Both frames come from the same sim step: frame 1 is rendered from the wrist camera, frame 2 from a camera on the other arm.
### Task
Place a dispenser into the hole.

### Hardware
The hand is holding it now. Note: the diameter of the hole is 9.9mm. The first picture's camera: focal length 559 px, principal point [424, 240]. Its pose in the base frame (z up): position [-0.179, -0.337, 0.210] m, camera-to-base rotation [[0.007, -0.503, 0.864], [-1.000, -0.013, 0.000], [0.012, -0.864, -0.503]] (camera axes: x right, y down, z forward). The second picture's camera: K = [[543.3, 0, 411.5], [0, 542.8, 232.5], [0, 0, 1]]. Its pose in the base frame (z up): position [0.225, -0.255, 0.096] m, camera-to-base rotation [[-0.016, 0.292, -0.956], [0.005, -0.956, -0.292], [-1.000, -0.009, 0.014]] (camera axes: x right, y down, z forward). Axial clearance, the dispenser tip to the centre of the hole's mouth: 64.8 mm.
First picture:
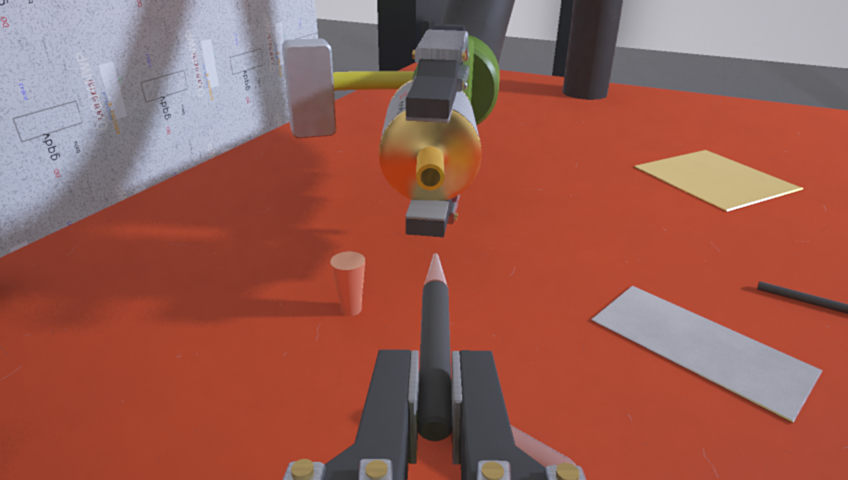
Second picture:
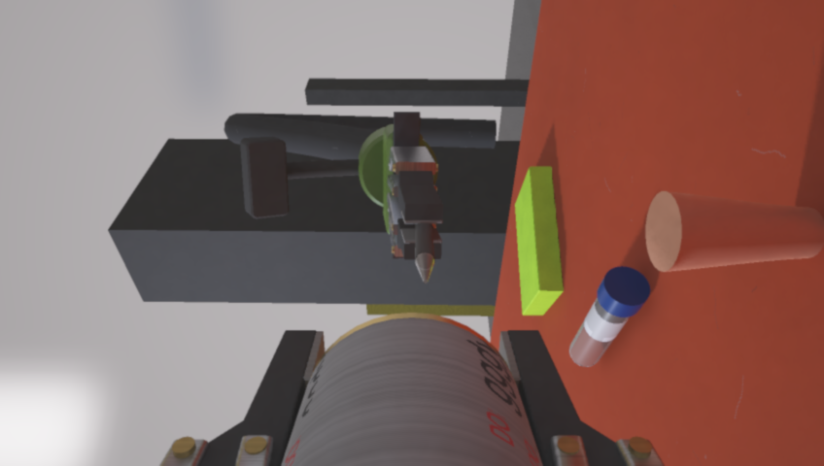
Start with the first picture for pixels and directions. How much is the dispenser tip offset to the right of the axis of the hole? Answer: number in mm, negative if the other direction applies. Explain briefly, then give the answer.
Tip at [435, 255], hole at [430, 177]
Gap along the axis ≈ 64.8 mm
Pushed straight in, it lands at [434, 188]
Its miss has a component of 3.6 px right
Scale that way ≈ 2.02 px/mm
Offset = 3.6 / 2.02 = 1.8 mm
Final answer: 1.8

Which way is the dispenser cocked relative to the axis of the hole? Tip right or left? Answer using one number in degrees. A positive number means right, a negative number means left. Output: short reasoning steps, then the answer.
Tip at [435, 255]
50 mm back along its center line: [435, 337]
If it were straight, that would be at [437, 335]
The difference has a component of 2.3 px left
At about 3.15 px/mm, that's 2.3 / 3.15 = 0.7 mm
Its back end leans asin(0.7 / 50) = 1° that way, so its tip points right
Final answer: 1

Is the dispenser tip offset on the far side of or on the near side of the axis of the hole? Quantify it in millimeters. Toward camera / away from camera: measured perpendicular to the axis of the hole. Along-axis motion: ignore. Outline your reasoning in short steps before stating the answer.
The first picture: tip at [435, 255], hole at [430, 177]
The second picture: tip at [425, 281], hole at [411, 353]
Let g be the gap along the axis, d the offset away from the first picture's camera, and s the offset to the right in the first picture
s ≈ 1.8 mm
In the first picture it looks 30.6 mm out along the axis: 0.39 g + 0.92 d - 0.01 s = 30.6
In the second picture it looks 30.2 mm out along the axis: 0.49 g - 0.03 d - 0.87 s = 30.2
Solving: g = 65.2 mm, d = 5.7 mm
Final answer: 5.7 mm to the far side

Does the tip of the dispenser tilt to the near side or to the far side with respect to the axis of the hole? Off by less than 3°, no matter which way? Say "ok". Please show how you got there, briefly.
Tip at [435, 255]
50 mm back along its center line: [435, 337]
If it were straight, that would be at [437, 335]
The difference has a component of 1.2 px to the far side
At about 2.48 px/mm, that's 1.2 / 2.48 = 0.5 mm
Its back end leans asin(0.5 / 50) = 1° that way, so its tip points to the near side
Final answer: ok

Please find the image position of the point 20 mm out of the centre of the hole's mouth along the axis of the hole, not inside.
[430, 194]

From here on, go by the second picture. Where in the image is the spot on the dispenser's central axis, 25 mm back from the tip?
[424, 260]

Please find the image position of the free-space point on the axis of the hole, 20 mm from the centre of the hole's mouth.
[411, 324]

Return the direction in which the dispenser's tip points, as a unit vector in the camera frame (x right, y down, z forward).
[-0.01, 0.31, -0.95]

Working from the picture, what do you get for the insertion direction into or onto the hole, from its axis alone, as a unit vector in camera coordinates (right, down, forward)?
[0.00, 0.29, -0.96]

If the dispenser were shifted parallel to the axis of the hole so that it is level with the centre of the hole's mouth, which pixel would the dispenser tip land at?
[430, 359]

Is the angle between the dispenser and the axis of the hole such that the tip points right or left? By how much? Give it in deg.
1° left

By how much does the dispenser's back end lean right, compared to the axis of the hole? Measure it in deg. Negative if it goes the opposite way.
1

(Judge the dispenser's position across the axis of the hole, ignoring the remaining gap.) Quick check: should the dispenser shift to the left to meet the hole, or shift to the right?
It should shift to the left.
